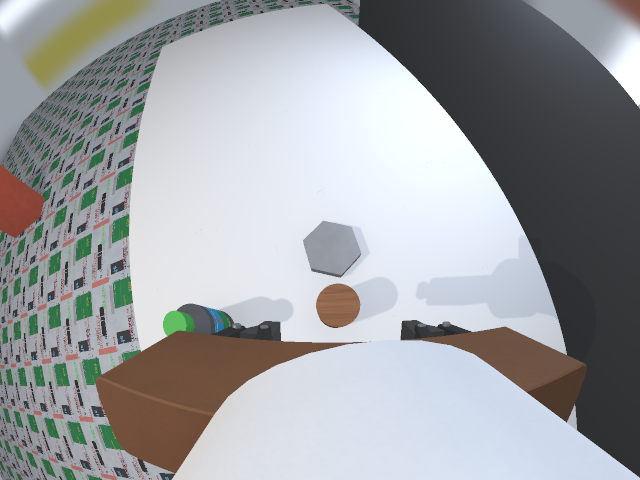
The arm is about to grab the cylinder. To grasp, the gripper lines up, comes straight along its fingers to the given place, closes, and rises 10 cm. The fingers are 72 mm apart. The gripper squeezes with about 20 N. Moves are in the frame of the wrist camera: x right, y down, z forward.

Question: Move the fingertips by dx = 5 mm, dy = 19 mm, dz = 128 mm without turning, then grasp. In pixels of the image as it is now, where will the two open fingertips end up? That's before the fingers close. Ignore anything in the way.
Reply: (303, 307) and (369, 307)

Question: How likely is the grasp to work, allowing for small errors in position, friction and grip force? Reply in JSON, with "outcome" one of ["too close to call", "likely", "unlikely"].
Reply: {"outcome": "likely"}
